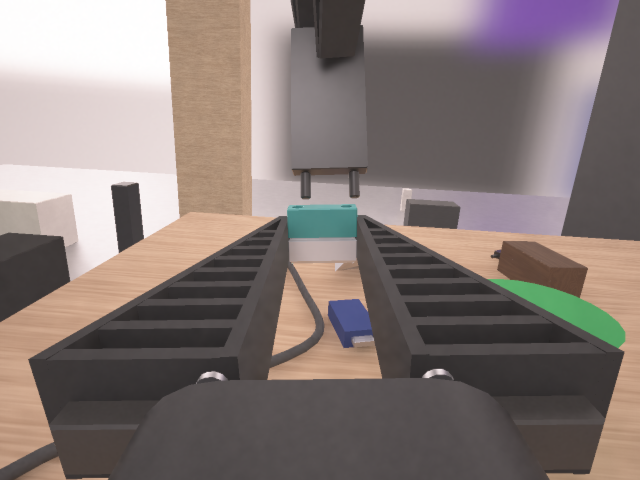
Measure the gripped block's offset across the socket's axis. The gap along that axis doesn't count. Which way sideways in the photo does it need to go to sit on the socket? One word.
left
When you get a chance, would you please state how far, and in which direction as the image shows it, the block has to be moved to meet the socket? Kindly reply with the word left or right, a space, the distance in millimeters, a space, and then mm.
left 3.4 mm
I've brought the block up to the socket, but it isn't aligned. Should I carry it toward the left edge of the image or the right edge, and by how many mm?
The left edge, 3.4 mm
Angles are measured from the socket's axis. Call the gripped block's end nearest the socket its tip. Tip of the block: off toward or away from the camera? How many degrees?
Toward, 25°
